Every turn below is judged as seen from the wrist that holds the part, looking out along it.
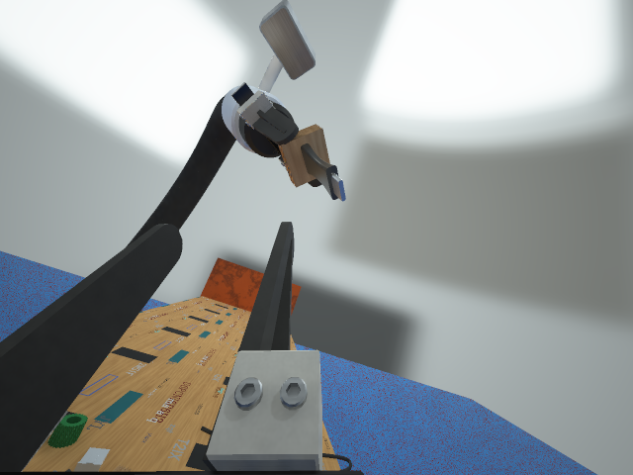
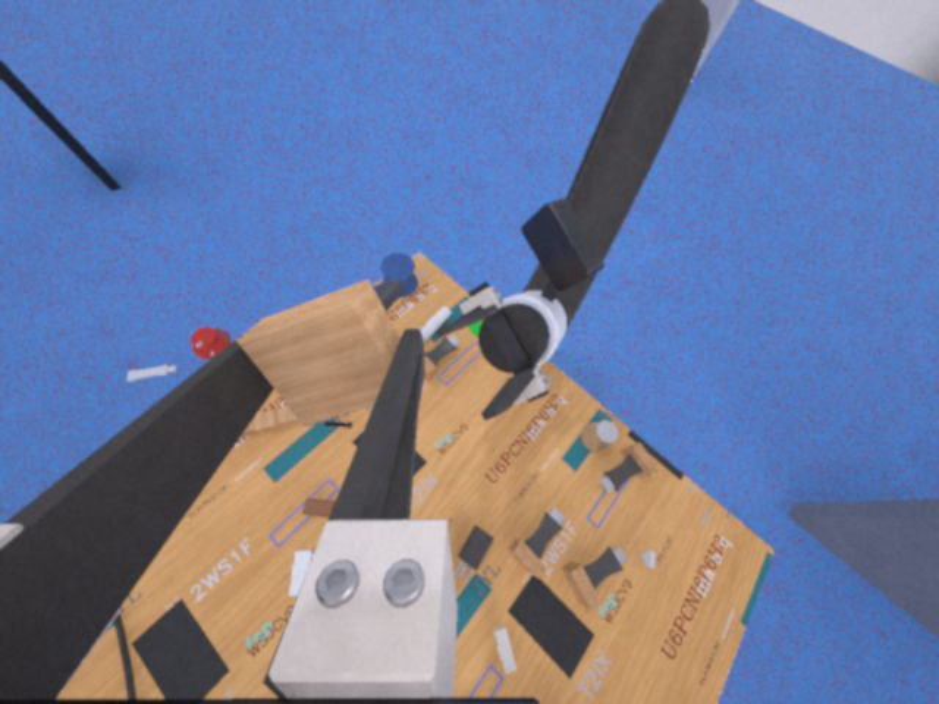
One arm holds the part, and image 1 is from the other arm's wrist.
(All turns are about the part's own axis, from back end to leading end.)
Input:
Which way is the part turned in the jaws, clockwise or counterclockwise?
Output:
counterclockwise
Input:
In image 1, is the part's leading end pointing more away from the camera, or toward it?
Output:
toward
